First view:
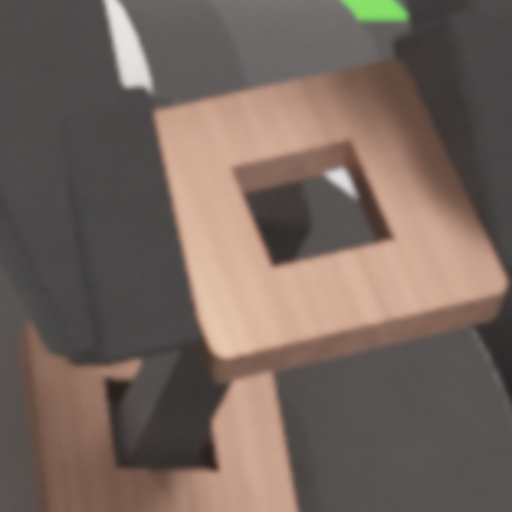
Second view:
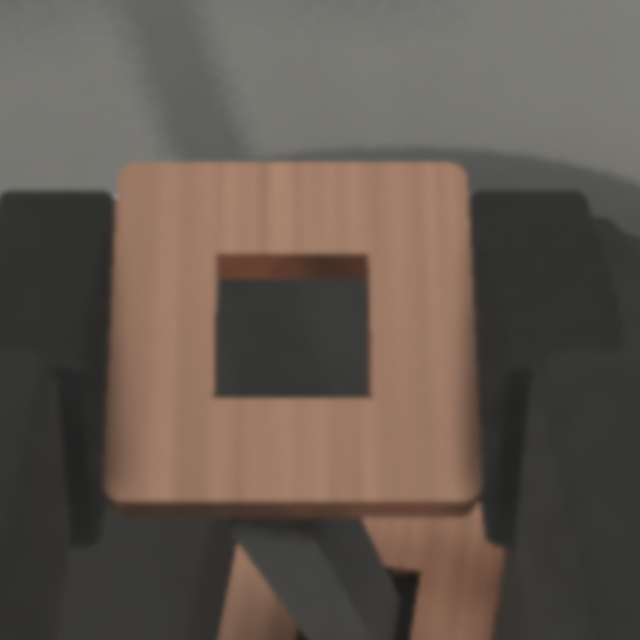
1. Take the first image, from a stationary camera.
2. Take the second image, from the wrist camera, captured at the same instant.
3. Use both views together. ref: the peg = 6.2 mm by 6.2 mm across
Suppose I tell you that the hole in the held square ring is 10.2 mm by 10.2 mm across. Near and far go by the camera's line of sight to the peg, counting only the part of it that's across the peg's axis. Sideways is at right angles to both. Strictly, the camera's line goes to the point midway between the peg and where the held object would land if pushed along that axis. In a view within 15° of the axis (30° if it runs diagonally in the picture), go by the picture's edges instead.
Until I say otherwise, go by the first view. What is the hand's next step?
Swing the held square ring's rear end 9 degrees right and 6 degrees away from the camera, pivoting on its leading end. Turn it 11 degrees clockwise, as seen from its rear end. Move the held square ring 3.9 mm left and 7.5 mm away from the camera. Then slide it straight on.
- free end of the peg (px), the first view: (272, 191)
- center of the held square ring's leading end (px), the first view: (305, 233)
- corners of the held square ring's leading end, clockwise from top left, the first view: (118, 150), (393, 87), (501, 319), (211, 388)
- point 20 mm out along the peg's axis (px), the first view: (348, 34)
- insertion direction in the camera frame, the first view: [-0.15, 0.53, 0.83]
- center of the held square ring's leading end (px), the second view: (292, 347)
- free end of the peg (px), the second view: (280, 491)
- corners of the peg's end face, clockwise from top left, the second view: (250, 450), (324, 459), (310, 534), (235, 523)
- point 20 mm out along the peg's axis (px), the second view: (216, 384)
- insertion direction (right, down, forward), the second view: [0.18, 0.43, 0.89]
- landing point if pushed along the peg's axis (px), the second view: (306, 378)
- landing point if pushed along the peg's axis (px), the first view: (284, 274)
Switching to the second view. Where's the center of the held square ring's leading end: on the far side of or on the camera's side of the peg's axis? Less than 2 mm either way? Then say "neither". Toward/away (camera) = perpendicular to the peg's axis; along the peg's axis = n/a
far side
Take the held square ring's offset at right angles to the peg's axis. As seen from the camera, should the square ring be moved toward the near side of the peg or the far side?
near
